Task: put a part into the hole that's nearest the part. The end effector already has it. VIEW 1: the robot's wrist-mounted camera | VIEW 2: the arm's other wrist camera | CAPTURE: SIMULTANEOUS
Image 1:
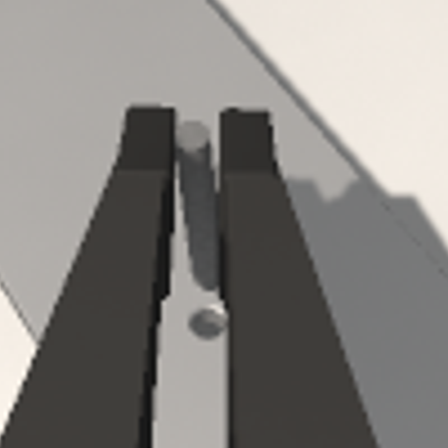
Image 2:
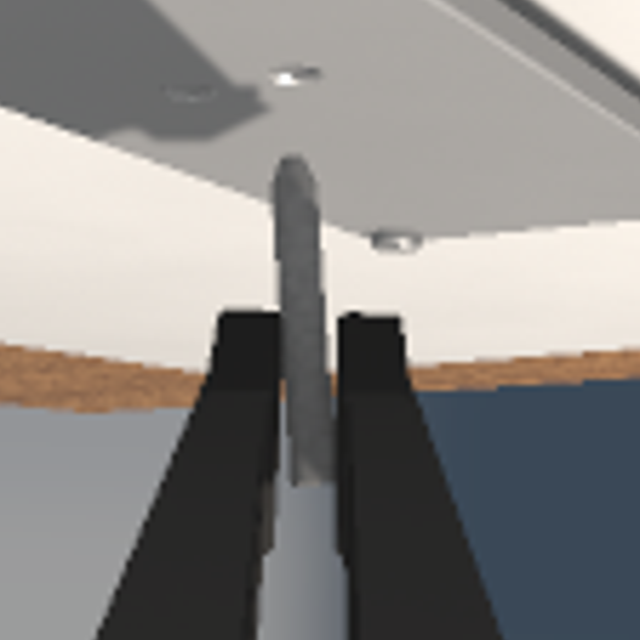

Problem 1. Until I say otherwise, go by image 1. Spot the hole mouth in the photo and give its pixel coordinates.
(208, 322)

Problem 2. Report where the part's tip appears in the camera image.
(209, 284)

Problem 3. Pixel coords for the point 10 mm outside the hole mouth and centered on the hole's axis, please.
(210, 279)

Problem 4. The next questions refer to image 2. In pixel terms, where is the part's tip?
(292, 158)

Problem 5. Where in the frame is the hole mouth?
(294, 74)

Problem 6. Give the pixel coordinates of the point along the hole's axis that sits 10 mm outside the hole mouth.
(291, 186)

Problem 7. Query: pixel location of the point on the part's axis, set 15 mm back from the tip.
(303, 326)

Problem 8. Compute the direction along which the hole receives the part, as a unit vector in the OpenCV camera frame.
[0.02, -0.99, 0.10]

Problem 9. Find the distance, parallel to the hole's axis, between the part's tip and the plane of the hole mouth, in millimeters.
7.2 mm

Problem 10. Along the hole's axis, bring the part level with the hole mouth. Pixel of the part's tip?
(294, 78)

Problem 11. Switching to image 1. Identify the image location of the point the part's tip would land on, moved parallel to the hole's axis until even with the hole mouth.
(208, 315)

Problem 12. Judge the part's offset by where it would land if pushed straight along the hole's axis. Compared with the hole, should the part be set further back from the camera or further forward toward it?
Further forward

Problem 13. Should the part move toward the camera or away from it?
toward

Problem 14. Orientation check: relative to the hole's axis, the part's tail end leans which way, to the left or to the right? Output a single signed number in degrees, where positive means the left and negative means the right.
5

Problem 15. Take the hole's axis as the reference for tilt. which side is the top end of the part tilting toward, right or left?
left

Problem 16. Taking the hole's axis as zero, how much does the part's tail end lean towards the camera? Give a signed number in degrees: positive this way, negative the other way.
0
